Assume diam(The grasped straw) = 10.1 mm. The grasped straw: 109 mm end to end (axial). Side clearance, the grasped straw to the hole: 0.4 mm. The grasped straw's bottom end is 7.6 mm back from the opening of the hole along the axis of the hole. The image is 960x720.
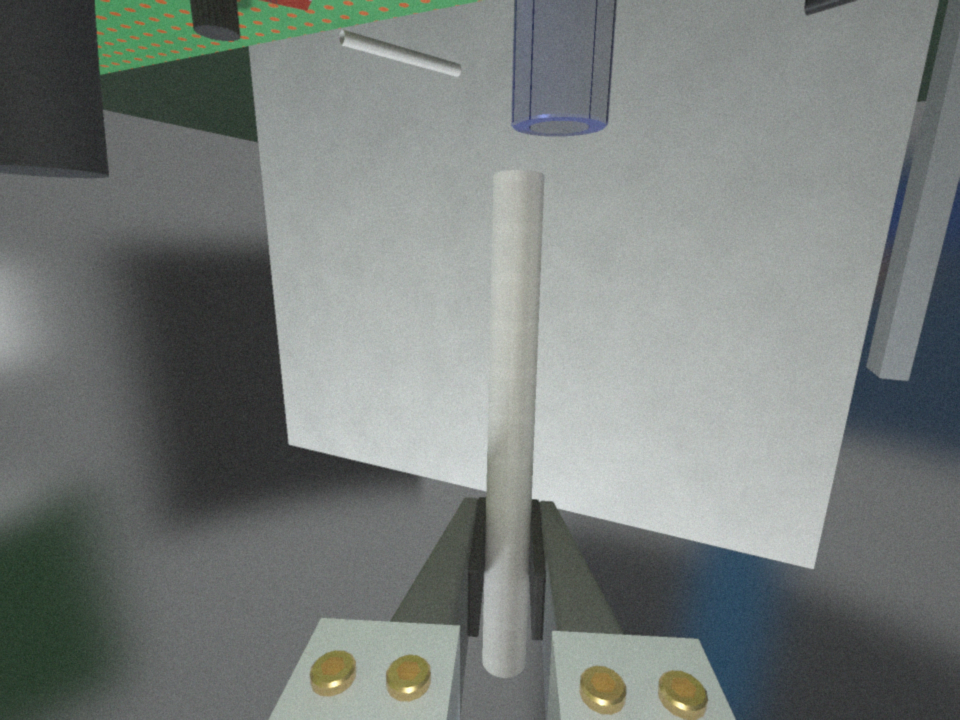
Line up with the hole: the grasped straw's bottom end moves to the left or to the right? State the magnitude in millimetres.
7.3 mm right
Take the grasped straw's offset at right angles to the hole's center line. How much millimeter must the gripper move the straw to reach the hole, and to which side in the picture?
7.3 mm to the right
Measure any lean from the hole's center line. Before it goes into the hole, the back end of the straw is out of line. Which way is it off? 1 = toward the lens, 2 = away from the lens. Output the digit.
1
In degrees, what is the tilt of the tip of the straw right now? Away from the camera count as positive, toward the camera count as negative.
+6°
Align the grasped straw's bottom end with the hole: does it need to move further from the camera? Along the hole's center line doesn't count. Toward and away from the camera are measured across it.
No
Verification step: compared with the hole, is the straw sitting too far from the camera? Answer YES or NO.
YES
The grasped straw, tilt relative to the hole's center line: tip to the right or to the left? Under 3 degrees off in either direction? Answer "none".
none
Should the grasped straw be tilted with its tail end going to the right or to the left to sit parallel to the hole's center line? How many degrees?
0 degrees
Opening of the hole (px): (559, 127)
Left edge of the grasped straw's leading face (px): (493, 175)
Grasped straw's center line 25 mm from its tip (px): (515, 302)
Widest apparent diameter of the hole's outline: 61 px
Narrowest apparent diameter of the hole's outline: 13 px
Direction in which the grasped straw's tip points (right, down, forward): [0.02, -0.99, -0.16]
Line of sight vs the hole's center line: 79 degrees
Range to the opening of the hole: 9.9 cm
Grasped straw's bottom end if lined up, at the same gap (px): (556, 172)
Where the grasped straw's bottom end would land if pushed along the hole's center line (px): (520, 134)
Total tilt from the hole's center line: 6 degrees
